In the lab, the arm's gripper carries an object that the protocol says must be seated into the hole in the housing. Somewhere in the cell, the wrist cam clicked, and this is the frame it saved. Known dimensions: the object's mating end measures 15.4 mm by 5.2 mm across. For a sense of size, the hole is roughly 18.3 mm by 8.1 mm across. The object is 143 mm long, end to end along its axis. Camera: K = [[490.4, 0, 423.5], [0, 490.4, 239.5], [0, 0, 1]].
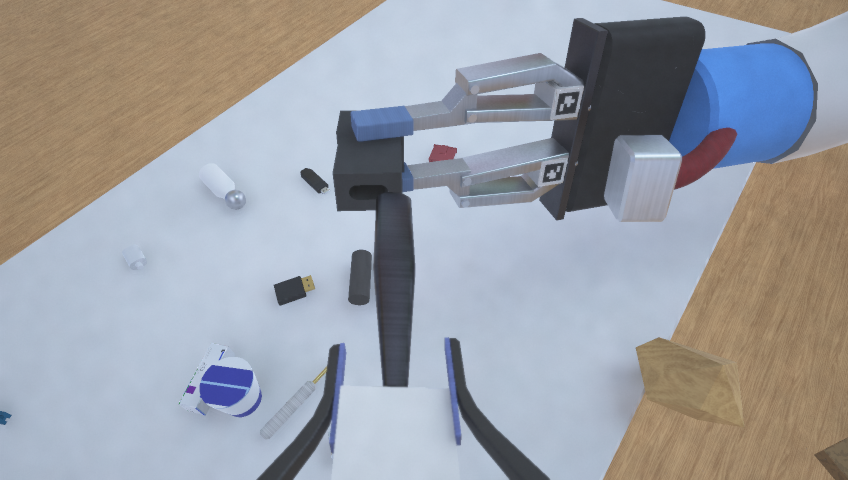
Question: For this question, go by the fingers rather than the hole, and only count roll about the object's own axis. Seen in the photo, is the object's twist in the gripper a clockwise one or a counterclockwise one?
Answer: It's a clockwise twist.
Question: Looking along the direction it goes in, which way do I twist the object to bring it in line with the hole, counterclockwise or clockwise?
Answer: Twist it 6° counterclockwise.
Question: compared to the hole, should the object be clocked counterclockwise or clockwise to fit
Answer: counterclockwise
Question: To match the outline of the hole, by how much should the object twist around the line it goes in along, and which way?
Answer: Anticlockwise, 6°.
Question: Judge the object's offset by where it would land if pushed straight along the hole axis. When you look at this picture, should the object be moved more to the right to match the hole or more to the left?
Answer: left
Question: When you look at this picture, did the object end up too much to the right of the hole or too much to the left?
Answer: right
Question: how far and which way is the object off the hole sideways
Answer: 11 mm right
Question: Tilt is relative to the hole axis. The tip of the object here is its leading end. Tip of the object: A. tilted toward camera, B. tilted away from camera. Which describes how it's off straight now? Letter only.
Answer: B
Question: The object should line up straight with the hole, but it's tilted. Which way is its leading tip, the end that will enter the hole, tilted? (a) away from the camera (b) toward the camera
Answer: a
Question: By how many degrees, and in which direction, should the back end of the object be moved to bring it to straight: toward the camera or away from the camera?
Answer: 3°, away from the camera
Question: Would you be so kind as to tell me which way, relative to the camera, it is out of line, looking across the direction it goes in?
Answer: Toward the camera
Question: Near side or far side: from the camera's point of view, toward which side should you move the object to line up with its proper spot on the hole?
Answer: Far side
